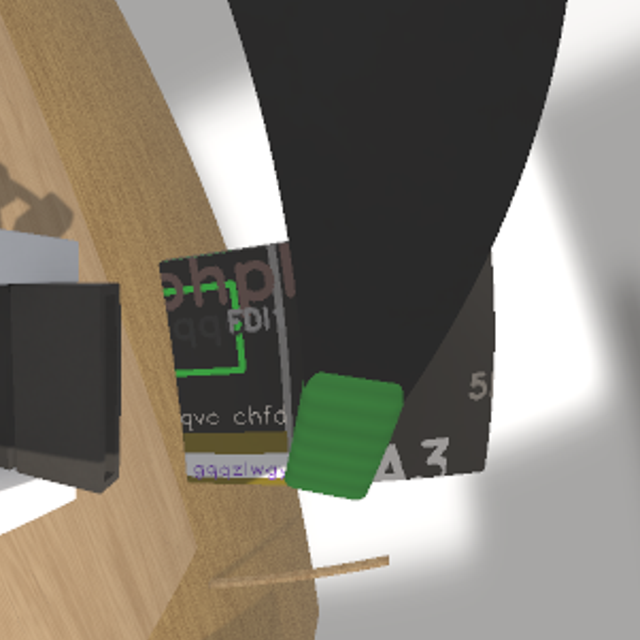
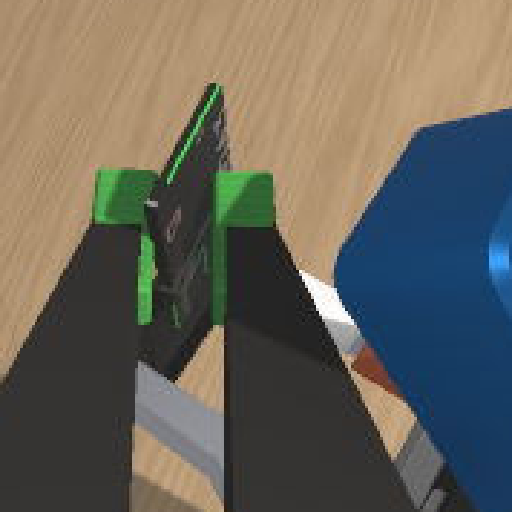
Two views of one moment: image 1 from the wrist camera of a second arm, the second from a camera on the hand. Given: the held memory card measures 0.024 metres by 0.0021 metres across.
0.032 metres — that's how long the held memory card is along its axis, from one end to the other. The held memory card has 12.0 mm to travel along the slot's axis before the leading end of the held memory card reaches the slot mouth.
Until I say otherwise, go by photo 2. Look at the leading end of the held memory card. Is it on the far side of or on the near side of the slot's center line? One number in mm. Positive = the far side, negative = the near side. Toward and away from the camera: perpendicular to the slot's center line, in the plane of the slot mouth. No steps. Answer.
-8.8
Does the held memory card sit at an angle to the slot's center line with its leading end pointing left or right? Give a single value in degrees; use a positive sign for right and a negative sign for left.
4
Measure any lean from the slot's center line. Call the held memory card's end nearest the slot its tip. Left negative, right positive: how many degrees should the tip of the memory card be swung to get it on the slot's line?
-4°
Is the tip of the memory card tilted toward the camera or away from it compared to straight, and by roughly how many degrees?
Away from the camera, 6°
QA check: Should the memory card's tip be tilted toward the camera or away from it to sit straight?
The tip should be tilted 6° toward the camera.
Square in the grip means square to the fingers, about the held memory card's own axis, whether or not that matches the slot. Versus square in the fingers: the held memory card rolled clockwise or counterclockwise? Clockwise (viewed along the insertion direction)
clockwise
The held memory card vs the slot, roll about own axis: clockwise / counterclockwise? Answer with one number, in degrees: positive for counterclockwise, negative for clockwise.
6
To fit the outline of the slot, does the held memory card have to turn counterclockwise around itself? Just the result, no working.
no
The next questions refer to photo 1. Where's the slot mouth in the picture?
(111, 390)
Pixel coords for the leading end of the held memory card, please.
(178, 376)
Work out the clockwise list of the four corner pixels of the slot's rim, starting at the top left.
(104, 296), (115, 294), (115, 473), (104, 482)
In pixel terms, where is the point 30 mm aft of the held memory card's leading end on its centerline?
(473, 349)
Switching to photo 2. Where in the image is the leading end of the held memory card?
(203, 267)
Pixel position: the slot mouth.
(176, 274)
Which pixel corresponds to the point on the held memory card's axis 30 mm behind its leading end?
(185, 151)
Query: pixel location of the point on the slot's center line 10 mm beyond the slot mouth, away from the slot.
(174, 237)
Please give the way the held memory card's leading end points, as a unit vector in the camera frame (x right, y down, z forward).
[0.08, 0.66, 0.74]
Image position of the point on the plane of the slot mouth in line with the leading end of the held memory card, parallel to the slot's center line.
(205, 311)
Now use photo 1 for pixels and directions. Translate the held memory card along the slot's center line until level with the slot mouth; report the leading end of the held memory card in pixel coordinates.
(78, 366)
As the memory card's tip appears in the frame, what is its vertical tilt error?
Tip tilted down
